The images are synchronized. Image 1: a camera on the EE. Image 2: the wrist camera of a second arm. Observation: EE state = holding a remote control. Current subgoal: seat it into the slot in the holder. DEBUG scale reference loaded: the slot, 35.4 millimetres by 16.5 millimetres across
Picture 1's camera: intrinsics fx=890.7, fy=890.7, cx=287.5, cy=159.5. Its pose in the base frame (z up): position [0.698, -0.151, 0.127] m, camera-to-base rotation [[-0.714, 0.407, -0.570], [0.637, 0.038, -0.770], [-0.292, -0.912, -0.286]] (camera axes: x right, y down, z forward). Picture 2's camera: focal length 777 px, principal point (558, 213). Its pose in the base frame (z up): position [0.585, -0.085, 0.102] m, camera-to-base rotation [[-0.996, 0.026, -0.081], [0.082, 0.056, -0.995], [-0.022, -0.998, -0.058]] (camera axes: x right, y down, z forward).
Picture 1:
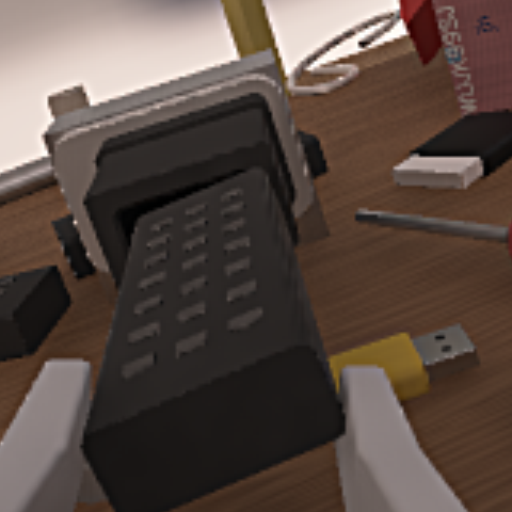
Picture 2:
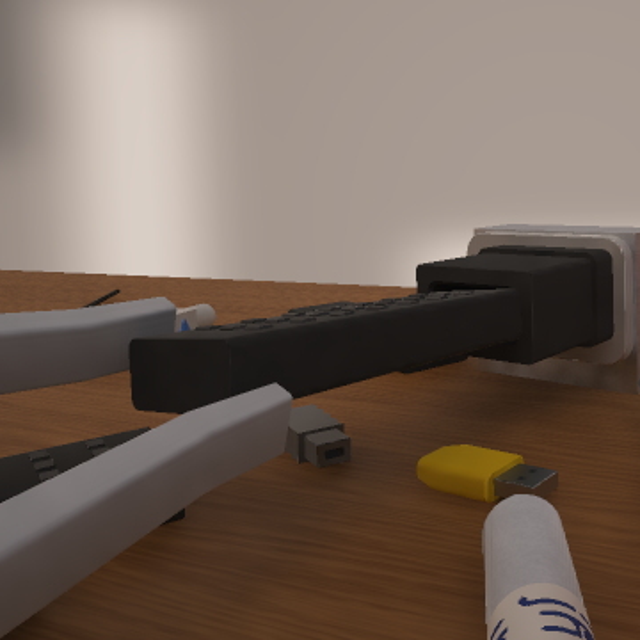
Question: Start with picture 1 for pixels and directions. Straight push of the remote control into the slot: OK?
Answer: No. Tilt the remote control's tail end 3° farther from the camera, pivoting on its tip. Roll it 5° clockwise, as seen from its tail end. Move the remote control 4.3 mm left and 2.1 mm farther from the camera. Then slide it straight in.

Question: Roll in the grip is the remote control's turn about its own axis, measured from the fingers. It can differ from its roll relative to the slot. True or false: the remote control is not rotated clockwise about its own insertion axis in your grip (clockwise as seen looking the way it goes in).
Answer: True
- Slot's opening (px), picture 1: (193, 222)
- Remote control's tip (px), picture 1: (210, 219)
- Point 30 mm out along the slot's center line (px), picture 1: (188, 269)
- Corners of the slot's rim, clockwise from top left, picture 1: (115, 213), (249, 171), (269, 230), (137, 271)
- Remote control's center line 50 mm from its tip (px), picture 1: (212, 293)
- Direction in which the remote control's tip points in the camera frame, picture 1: [-0.09, -0.22, 0.97]
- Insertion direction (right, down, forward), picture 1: [-0.07, -0.28, 0.96]
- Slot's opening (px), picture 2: (471, 312)
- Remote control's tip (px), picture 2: (476, 314)
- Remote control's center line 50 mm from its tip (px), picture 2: (363, 337)
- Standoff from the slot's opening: 3.3 mm
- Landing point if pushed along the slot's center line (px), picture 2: (482, 312)
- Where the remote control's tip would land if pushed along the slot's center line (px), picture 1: (210, 215)
